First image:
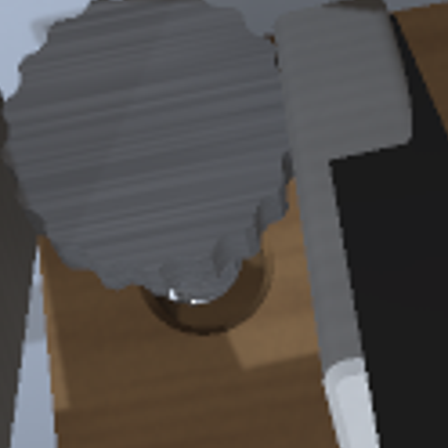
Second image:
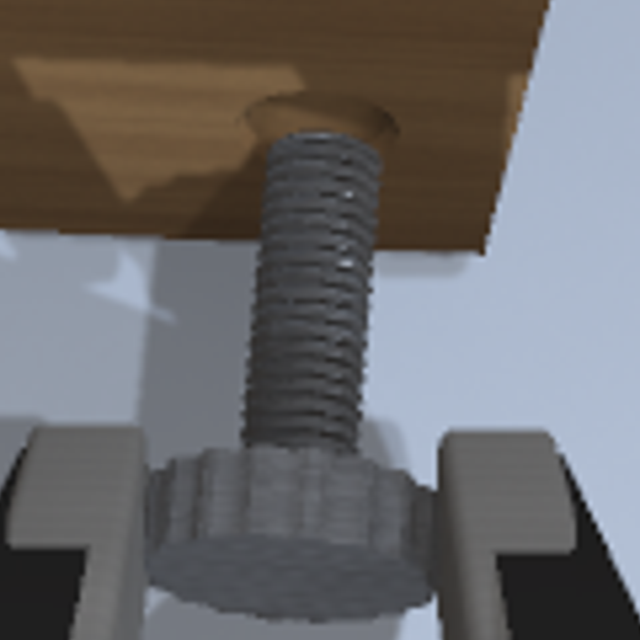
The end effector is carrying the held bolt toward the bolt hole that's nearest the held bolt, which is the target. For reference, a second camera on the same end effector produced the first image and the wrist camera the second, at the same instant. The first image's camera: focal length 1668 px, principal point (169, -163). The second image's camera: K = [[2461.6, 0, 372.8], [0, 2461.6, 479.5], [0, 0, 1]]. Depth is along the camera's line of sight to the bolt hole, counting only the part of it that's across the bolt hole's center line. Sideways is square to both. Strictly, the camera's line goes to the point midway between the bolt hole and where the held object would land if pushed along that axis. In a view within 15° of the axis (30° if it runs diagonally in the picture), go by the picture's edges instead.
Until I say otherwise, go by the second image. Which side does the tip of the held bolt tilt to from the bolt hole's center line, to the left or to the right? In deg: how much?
right, 3°
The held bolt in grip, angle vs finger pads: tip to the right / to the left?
right
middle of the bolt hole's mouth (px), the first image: (205, 264)
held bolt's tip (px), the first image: (194, 257)
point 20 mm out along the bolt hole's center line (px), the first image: (165, 185)
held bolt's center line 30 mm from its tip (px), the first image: (147, 121)
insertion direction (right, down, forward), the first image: [0.16, 0.50, 0.85]
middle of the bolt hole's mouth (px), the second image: (316, 130)
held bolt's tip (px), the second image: (324, 155)
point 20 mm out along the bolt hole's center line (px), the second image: (306, 406)
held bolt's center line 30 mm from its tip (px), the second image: (287, 579)
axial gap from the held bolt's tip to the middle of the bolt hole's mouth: 1.7 mm
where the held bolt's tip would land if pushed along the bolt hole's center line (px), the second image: (325, 132)
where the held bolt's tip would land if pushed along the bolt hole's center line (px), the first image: (197, 262)
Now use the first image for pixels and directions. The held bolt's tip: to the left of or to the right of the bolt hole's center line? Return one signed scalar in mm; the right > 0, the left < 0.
-0.5
